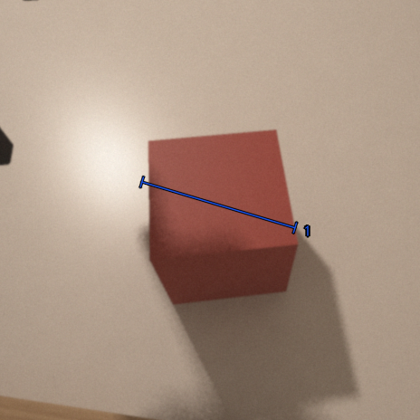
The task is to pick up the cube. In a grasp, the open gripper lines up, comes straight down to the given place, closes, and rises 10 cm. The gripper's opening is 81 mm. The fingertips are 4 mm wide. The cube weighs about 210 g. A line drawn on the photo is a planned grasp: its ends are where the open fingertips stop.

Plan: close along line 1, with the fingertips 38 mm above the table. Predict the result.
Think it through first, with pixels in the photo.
Open fingertips: (141, 181) and (294, 227)
Way in: clear.
The fingers overlap it by 23 mm from their tips.
Width at the pads: 69 mm
Once gripped, the pads press on it about 25° from head-on.
Weight: about 210 g
Center of mass: (222, 221), 5 mm horizontally from the middle of where it's gripped
The pads can hold that.
Answer: It's held firmly, and lifts cleanly.
